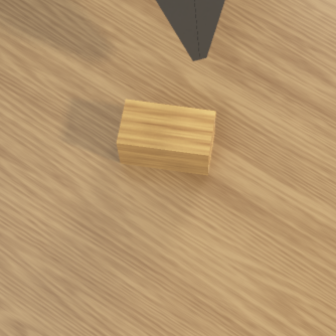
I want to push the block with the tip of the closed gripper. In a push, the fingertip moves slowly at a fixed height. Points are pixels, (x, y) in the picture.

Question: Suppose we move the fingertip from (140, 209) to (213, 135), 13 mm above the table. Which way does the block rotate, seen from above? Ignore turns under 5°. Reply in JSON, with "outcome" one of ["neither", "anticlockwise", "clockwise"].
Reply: {"outcome": "anticlockwise"}
